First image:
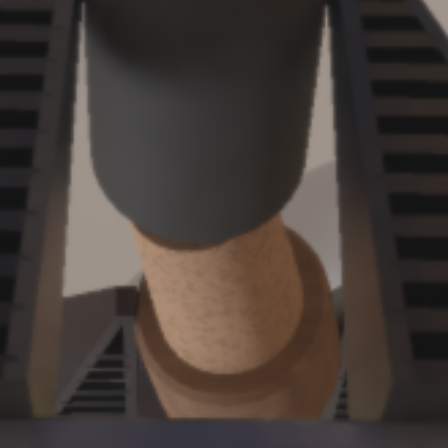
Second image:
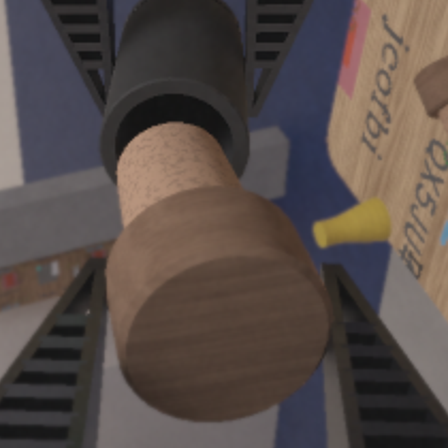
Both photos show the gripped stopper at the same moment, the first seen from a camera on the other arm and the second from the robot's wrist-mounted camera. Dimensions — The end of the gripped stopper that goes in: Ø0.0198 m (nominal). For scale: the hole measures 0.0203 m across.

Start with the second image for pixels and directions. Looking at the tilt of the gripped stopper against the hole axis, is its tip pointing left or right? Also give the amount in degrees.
11 deg left
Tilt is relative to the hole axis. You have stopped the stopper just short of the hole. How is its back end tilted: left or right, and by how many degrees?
Right, 11°
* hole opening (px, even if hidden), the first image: (198, 145)
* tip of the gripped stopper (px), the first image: (195, 184)
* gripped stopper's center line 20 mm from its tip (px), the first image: (220, 269)
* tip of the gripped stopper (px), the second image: (171, 172)
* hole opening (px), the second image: (174, 148)
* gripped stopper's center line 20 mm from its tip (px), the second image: (193, 237)
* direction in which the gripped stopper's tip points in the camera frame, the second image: [-0.16, -0.47, 0.87]
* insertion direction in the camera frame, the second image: [0.03, -0.48, 0.88]
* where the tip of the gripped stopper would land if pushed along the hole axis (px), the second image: (173, 149)
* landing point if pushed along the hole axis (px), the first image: (197, 144)
